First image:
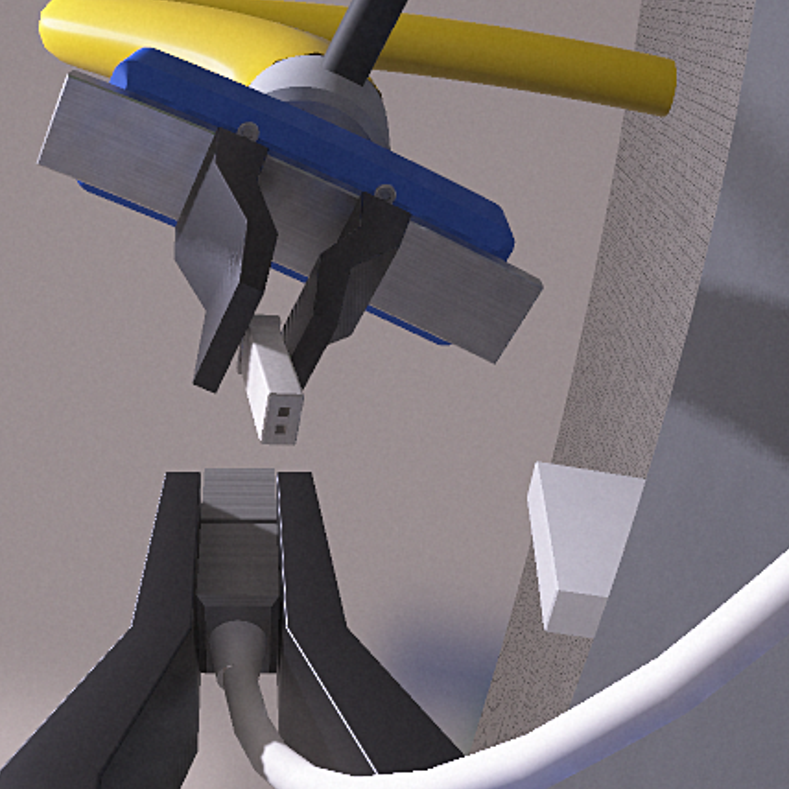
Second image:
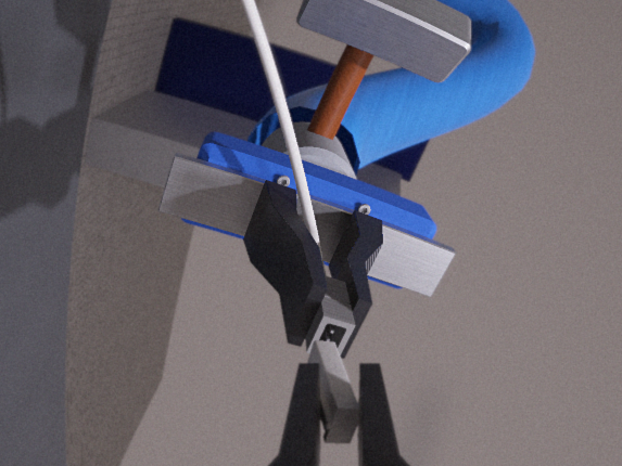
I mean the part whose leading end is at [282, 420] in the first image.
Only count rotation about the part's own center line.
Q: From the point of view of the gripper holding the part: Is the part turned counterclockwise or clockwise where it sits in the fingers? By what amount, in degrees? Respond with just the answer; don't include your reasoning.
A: clockwise, 16°
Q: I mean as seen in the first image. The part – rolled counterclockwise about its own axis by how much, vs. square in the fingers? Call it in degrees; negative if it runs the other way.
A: 16
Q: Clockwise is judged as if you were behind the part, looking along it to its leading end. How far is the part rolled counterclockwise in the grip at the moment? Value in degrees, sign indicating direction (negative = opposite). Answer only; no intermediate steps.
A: -16
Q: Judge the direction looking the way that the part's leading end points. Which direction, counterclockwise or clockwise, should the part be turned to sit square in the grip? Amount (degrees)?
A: counterclockwise, 16°
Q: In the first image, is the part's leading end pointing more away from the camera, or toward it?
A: toward
